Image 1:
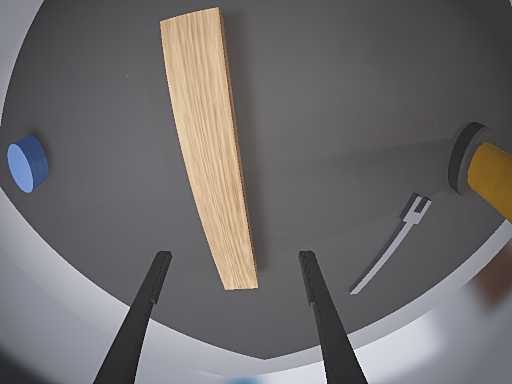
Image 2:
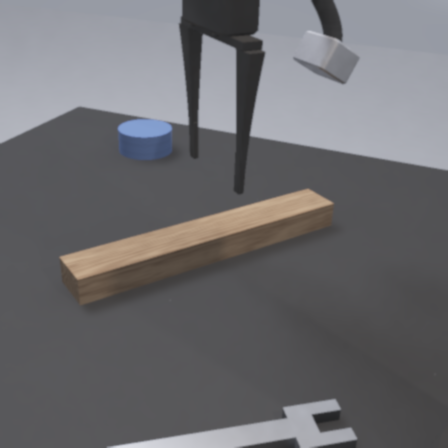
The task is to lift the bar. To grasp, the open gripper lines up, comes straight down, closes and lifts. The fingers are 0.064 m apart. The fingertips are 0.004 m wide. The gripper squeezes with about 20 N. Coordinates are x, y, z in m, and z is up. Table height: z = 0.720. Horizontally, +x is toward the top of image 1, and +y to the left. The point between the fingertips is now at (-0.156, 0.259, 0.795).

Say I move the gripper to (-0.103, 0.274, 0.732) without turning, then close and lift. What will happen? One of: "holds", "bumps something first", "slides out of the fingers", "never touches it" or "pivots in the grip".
holds

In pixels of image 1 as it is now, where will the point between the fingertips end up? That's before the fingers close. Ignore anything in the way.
(213, 118)

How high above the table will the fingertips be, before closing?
0.012 m

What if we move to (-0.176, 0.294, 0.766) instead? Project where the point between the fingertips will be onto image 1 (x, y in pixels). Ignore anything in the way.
(187, 242)
